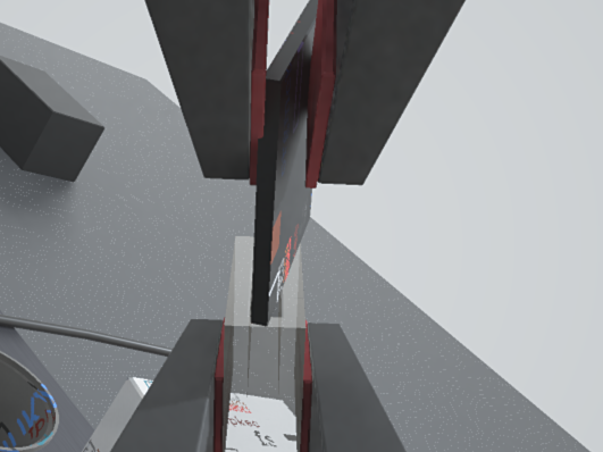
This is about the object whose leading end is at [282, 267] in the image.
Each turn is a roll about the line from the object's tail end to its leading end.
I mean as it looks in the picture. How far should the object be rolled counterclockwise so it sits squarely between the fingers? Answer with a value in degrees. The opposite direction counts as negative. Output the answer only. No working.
13

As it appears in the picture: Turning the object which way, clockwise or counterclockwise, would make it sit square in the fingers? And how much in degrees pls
13° counterclockwise

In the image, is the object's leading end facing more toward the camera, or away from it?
away

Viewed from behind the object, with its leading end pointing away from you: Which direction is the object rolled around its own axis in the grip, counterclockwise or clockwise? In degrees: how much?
13° clockwise
